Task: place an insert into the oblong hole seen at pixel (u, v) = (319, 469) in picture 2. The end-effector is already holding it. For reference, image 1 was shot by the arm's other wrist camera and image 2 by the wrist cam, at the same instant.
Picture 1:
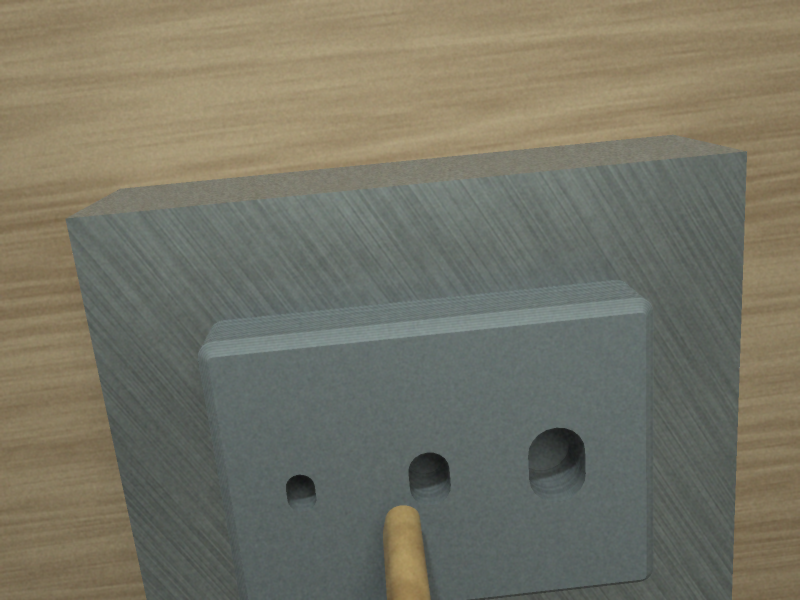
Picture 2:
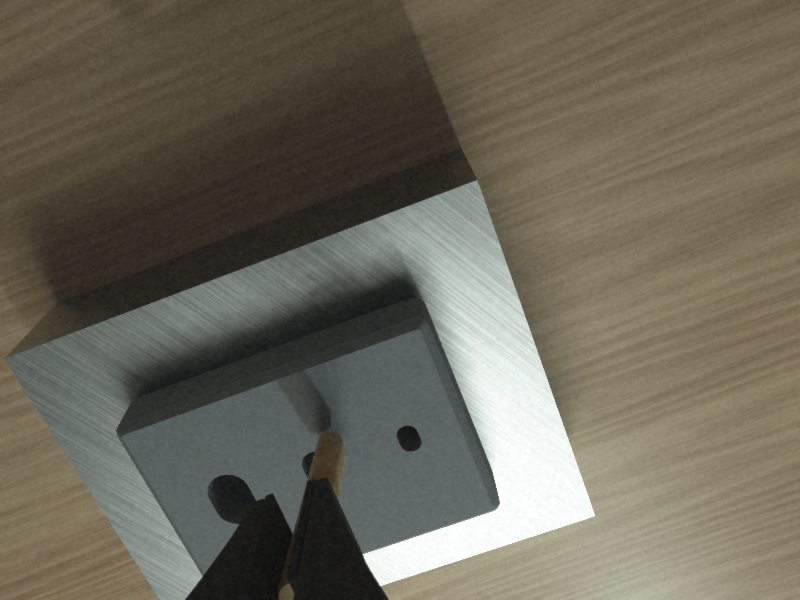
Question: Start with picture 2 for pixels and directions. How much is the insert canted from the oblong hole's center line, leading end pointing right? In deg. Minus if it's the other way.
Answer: 3.5

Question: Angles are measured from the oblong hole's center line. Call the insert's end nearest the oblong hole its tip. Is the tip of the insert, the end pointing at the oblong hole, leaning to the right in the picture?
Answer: Yes

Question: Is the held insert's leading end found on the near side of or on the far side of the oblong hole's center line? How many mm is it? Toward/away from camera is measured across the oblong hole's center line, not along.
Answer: near side, 7.4 mm

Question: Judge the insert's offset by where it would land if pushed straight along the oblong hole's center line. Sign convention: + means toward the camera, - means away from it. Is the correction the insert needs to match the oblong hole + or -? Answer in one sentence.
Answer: The correction is -.

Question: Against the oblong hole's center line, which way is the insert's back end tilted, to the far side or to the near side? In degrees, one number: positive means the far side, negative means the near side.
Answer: -7.3

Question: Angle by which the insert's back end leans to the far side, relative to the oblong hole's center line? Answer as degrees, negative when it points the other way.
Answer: -7.3

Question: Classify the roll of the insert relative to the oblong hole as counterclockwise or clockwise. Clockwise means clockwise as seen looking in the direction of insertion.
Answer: clockwise

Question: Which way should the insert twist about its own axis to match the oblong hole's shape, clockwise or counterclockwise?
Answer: counterclockwise

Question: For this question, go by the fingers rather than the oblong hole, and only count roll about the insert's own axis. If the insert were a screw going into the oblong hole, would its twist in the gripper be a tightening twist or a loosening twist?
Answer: It would be a tightening twist of 13.8 degrees.

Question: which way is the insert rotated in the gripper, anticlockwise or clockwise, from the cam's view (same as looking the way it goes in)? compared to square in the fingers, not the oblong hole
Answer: clockwise
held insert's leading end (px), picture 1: (401, 525)
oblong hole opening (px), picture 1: (429, 479)
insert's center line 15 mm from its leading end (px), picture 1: (408, 597)
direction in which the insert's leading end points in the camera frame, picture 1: [-0.07, -0.42, 0.91]
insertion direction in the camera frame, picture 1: [-0.06, -0.28, 0.96]
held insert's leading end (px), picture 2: (331, 449)
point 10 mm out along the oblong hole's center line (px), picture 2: (316, 498)
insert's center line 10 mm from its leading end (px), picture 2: (326, 471)
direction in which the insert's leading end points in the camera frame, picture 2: [0.01, -0.26, 0.97]
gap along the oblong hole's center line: 3.3 mm
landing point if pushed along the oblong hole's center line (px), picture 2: (332, 440)
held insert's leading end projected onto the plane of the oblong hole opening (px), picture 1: (399, 514)
